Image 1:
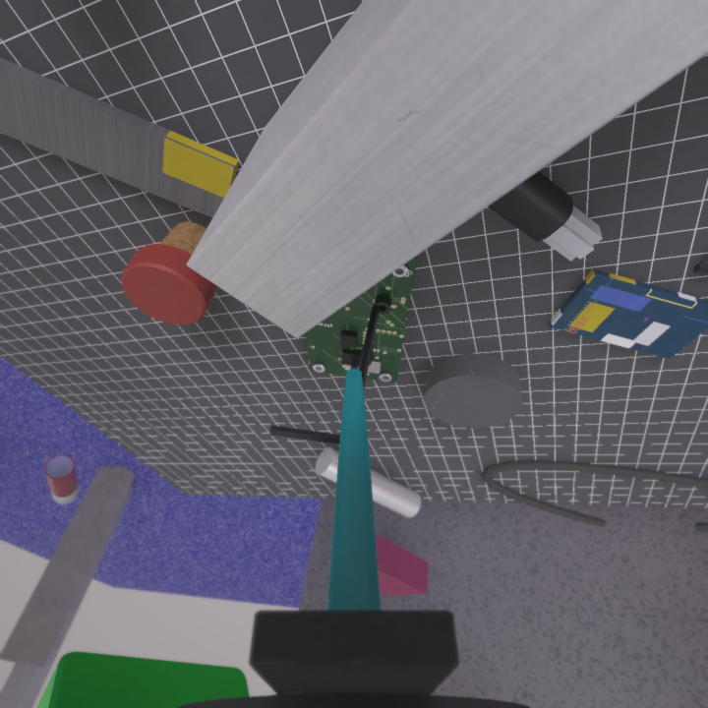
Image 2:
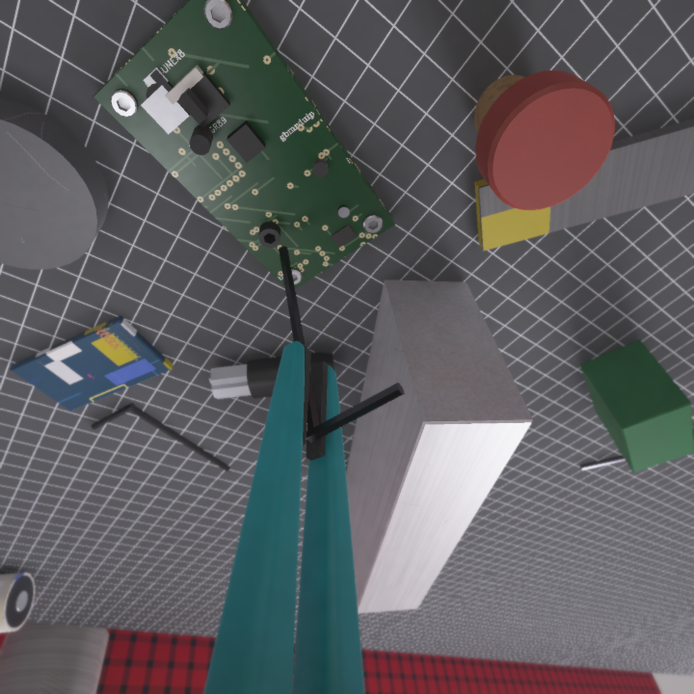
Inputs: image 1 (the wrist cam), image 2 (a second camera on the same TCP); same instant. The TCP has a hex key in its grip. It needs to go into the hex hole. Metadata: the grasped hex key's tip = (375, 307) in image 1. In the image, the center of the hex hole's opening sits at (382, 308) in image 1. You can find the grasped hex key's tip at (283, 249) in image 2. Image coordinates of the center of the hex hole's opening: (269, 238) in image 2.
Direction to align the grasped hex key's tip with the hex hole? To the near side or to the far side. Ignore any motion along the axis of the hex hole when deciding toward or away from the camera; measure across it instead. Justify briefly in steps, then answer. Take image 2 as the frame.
Image 2: tip at (283, 249), hex hole at (269, 238)
Image 1: tip at (375, 307), hex hole at (382, 308)
Let g be the gap along the axis, d the offset away from image 2's camera, and s the offset to the right in image 2
s ≈ 4.2 mm
In image 2 it looks 3.0 mm out along the axis: 0.51 g + 0.86 d - 0.02 s = 3.0
In image 1 it looks 0.0 mm out along the axis: 0.72 g - 0.55 d - 0.43 s = 0.0
Solving: g = 3.6 mm, d = 1.4 mm
Answer: near side
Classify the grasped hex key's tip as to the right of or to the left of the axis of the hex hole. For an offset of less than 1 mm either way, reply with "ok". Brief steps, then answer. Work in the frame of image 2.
Tip at (283, 249), hex hole at (269, 238)
Gap along the axis ≈ 3.6 mm
Pushed straight in, it lands at (283, 243)
Its miss has a component of 13.6 px right
Scale that way ≈ 3.24 px/mm
Offset = 13.6 / 3.24 = 4.2 mm
Answer: right
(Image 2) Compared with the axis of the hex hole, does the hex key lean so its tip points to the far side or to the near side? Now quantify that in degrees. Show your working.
If it were straight, the hex key would be seen about 32° from end-on
It's seen about 39° from end-on
Its back end leans 39 - 32 = 7° to the far side, so its tip points to the near side
Answer: 7° to the near side
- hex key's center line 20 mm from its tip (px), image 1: (369, 340)
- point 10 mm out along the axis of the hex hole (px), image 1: (378, 327)
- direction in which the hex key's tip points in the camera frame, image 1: [0.15, -0.66, 0.73]
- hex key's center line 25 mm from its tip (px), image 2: (293, 307)
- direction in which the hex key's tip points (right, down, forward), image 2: [-0.19, -0.77, 0.61]
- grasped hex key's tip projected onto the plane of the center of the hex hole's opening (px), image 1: (377, 300)
